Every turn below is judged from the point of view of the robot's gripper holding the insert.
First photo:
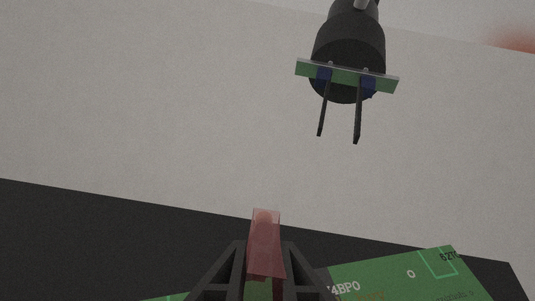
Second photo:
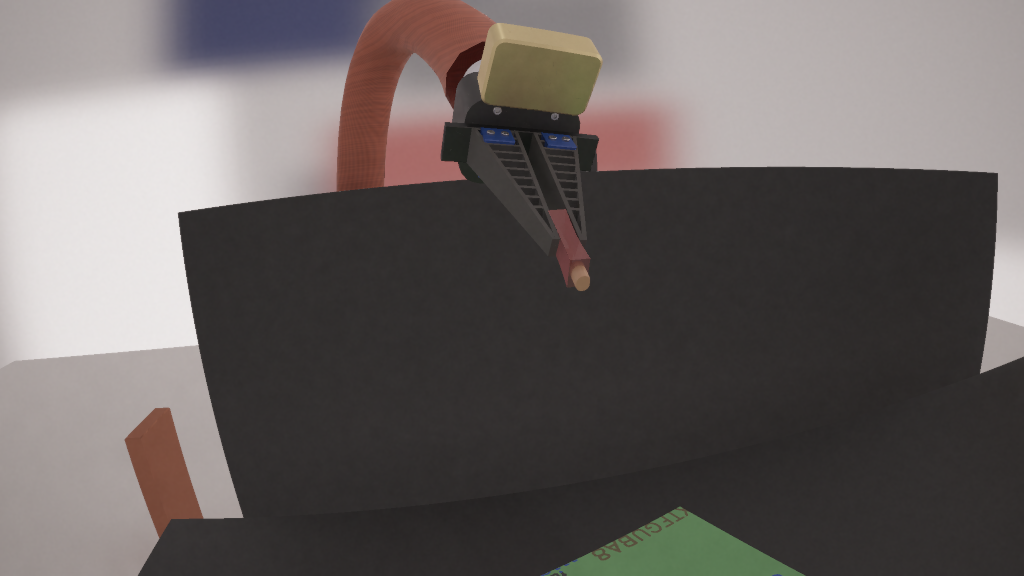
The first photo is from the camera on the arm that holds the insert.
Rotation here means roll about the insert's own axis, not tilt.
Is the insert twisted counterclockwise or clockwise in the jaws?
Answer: clockwise
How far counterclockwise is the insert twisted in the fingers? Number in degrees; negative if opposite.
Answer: -8
